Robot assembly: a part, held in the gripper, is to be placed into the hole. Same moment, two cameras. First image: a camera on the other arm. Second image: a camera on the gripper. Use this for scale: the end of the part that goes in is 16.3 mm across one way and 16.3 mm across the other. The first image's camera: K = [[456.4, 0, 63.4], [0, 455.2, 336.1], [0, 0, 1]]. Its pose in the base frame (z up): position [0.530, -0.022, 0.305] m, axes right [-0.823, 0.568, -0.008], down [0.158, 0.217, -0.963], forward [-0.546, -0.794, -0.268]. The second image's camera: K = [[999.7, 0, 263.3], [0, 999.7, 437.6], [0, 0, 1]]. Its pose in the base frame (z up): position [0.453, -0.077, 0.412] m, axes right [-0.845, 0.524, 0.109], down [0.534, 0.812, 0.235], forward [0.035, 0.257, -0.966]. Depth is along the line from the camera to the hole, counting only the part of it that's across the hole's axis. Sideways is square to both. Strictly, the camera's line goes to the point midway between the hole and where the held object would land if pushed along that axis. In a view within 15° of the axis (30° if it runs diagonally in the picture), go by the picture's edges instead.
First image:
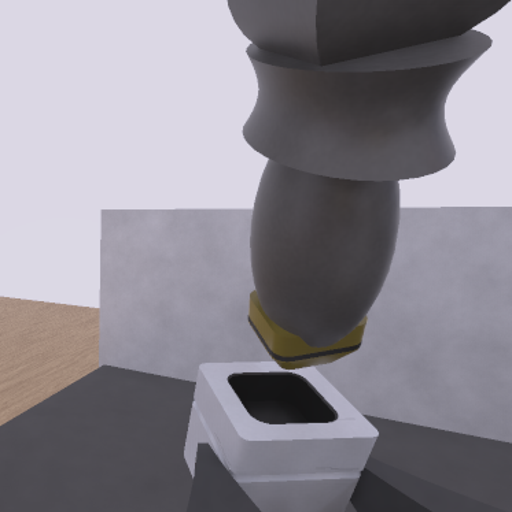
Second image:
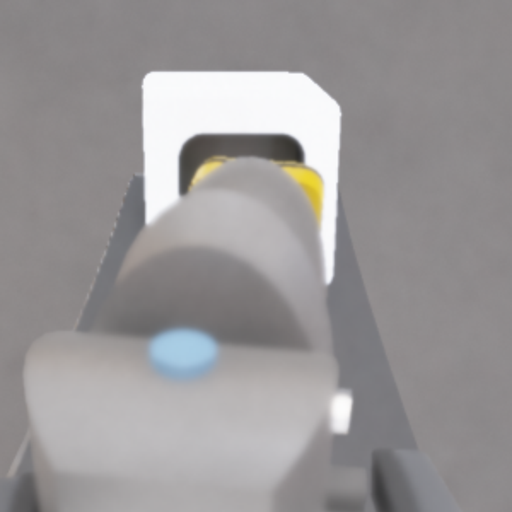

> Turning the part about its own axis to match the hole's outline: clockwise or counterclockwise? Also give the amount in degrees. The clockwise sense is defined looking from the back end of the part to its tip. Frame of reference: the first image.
Counterclockwise, 1°
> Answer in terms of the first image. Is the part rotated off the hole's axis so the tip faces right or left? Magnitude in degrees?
Right, 5°
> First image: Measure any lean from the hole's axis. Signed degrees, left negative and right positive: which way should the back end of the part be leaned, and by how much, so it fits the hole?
+5°
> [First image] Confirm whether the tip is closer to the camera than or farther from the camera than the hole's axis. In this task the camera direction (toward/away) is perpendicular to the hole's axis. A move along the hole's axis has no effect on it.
Farther
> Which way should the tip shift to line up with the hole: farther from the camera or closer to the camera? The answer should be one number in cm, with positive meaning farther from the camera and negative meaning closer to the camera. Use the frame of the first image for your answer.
-0.2
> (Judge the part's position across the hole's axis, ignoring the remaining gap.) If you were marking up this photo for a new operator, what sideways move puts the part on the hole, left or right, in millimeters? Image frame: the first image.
Left, 1 mm
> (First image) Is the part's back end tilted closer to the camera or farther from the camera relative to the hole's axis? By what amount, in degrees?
Closer, 14°
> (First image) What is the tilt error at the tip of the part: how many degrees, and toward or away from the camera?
14° away from the camera
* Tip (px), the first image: (297, 349)
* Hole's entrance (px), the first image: (279, 395)
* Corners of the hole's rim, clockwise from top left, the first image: (224, 374), (298, 372), (343, 420), (257, 423)
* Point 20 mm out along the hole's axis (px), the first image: (304, 310)
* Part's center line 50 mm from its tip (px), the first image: (341, 74)
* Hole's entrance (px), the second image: (242, 197)
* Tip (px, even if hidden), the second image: (262, 208)
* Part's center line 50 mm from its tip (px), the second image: (206, 420)
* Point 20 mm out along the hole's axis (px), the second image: (256, 236)
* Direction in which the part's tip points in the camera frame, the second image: [0.10, -0.58, 0.81]
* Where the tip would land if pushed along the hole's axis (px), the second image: (254, 189)
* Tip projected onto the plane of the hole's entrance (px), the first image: (285, 392)
